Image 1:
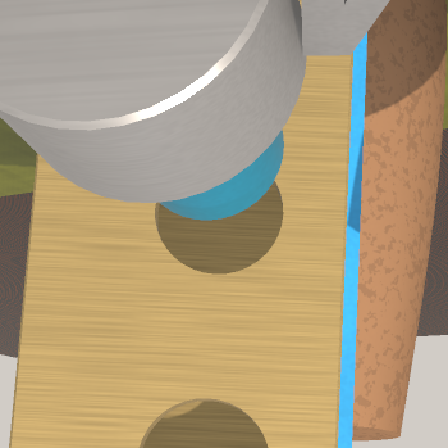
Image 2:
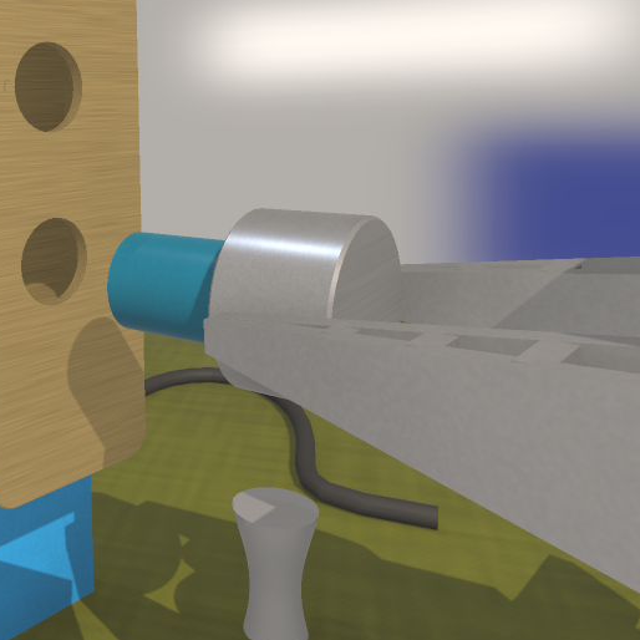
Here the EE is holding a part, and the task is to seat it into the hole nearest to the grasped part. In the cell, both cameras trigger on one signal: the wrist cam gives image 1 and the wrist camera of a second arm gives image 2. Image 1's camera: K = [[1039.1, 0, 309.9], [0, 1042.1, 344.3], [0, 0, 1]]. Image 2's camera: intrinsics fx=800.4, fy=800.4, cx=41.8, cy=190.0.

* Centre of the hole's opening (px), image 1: (219, 211)
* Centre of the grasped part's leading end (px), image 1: (210, 148)
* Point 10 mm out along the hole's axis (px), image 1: (212, 188)
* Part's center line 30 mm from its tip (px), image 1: (136, 22)
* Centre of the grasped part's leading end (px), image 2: (136, 280)
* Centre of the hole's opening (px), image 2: (55, 261)
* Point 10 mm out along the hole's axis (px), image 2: (89, 267)
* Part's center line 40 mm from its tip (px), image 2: (361, 313)
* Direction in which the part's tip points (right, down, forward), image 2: [-0.74, -0.05, 0.67]
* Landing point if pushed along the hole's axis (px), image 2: (51, 264)
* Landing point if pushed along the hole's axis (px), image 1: (226, 208)

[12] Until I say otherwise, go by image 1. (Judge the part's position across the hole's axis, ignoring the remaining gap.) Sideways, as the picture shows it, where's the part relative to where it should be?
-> Too far right

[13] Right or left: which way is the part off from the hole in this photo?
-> It's off to the right.

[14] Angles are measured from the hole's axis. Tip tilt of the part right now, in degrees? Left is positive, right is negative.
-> -6.7°

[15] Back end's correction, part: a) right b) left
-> a

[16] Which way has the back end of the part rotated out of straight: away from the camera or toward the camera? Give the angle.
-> Away from the camera, 2.6°

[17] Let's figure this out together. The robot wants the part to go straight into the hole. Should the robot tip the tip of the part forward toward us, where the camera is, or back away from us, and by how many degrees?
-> Back away from us, 2.6 degrees.

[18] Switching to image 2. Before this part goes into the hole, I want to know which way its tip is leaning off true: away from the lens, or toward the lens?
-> Toward the lens

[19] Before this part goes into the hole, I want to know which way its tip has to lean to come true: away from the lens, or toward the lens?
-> Away from the lens
